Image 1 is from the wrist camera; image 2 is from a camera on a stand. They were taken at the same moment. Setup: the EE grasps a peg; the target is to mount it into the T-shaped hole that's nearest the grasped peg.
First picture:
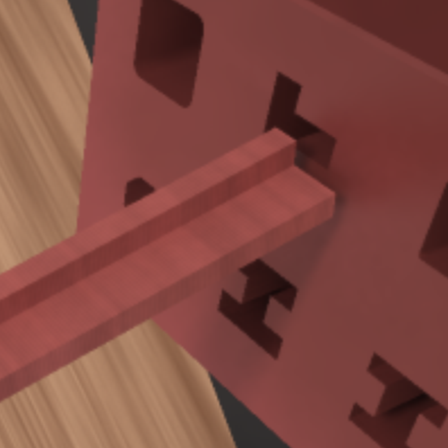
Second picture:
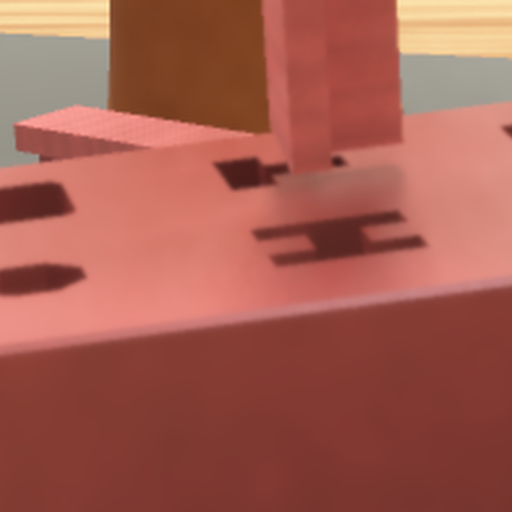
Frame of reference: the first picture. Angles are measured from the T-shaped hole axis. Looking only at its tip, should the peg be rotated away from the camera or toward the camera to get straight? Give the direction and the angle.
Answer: Away from the camera, 7°

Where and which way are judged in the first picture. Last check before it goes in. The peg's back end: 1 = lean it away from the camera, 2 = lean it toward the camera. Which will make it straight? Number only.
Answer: 2

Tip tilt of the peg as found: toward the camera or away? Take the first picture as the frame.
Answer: As found, the tip is tilted 7° toward the camera.

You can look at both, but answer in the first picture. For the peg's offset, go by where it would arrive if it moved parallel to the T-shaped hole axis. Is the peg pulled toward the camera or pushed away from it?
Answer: pulled

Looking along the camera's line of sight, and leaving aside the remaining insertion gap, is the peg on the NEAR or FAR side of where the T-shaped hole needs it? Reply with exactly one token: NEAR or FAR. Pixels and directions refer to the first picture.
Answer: NEAR

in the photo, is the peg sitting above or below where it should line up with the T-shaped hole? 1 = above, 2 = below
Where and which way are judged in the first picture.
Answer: 2

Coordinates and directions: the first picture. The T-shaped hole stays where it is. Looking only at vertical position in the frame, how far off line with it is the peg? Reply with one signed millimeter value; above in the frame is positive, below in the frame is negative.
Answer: -5 mm

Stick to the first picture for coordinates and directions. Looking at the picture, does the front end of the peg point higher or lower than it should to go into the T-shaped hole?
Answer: higher
